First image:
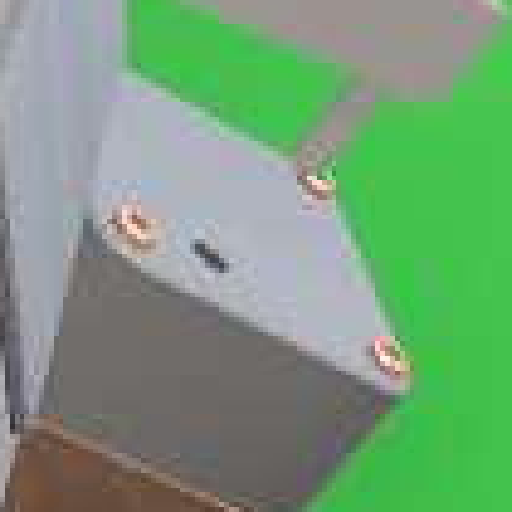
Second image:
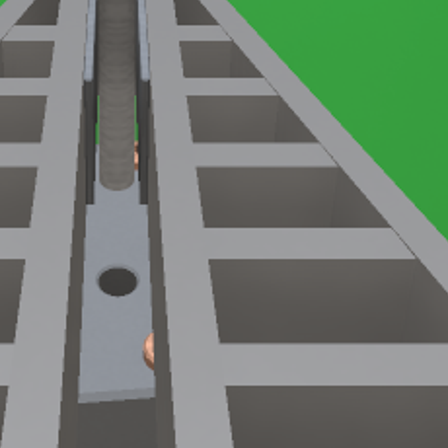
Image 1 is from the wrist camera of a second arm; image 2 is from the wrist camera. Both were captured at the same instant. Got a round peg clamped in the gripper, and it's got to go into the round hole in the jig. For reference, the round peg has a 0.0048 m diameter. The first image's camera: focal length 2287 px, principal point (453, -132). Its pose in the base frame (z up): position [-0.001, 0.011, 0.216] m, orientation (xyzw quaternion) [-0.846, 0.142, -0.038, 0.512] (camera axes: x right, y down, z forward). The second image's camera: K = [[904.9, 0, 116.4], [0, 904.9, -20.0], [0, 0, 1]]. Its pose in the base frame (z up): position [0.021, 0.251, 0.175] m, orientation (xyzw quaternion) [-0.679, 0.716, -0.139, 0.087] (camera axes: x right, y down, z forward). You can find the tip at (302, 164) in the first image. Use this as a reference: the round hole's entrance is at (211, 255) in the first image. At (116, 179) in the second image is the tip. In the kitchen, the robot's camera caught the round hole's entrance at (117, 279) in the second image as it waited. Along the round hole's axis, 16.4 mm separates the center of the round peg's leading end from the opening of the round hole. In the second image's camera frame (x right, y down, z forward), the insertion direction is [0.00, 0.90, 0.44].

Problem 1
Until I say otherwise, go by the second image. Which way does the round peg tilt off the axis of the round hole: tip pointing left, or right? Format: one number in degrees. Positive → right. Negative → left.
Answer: 0.0

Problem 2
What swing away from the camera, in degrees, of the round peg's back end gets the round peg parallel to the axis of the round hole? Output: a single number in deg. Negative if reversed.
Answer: 0.0
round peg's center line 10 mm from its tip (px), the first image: (352, 104)
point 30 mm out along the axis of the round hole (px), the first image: (360, 76)
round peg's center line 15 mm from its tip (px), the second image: (116, 85)
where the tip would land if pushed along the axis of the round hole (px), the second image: (116, 271)
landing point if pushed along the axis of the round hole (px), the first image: (221, 260)

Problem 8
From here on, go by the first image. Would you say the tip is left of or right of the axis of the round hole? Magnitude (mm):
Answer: 1.4 mm right

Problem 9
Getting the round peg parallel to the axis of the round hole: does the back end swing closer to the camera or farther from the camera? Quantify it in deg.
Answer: 0.0°

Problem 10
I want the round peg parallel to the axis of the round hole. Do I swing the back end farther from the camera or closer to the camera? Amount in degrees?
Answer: 0.0°
